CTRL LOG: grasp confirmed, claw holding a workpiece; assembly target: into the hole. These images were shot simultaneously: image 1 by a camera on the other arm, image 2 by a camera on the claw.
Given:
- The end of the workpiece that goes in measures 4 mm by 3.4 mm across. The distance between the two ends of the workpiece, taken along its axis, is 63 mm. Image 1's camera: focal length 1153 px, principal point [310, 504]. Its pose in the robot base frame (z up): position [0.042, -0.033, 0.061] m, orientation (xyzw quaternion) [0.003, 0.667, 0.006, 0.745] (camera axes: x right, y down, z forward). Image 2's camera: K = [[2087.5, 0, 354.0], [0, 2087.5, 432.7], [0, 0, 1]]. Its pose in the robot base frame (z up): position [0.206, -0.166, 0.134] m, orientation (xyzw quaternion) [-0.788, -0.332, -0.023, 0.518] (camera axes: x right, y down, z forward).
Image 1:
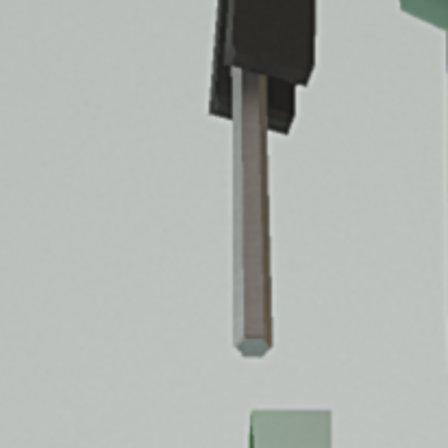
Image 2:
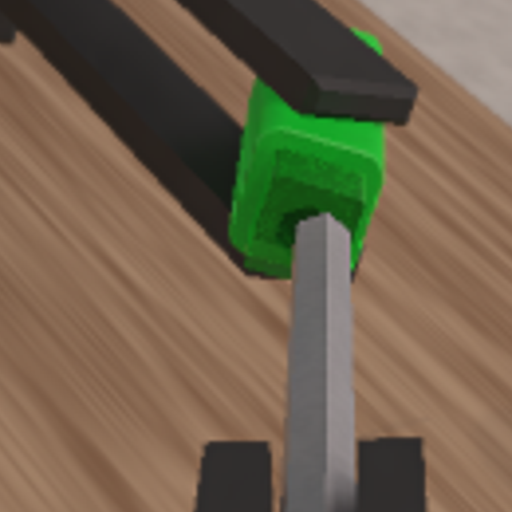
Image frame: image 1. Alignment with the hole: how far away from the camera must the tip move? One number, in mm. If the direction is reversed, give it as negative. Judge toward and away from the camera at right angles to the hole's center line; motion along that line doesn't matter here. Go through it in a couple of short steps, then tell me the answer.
Image 1: tip at [253, 348], hole at [292, 431]
Image 2: tip at [321, 239], hole at [304, 234]
Let g be the gap along the axis, d the offset away from image 1's camera, and s the offset to the right in image 1
s ≈ -4.0 mm
In image 1 it looks 8.1 mm out along the axis: 0.82 g - 0.57 d - 0.01 s = 8.1
In image 2 it looks 1.2 mm across the axis (right is positive): 0.99 d - 0.17 s = 1.2
Solving: g = 10.2 mm, d = 0.5 mm
So: -0.5
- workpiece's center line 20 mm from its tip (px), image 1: [251, 203]
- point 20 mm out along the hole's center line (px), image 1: [295, 271]
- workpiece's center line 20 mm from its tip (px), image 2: [319, 356]
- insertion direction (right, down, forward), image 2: [0.01, -0.46, 0.89]
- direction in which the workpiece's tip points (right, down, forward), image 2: [-0.01, -0.42, 0.91]
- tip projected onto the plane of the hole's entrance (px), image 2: [324, 184]
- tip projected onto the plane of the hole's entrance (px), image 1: [249, 432]
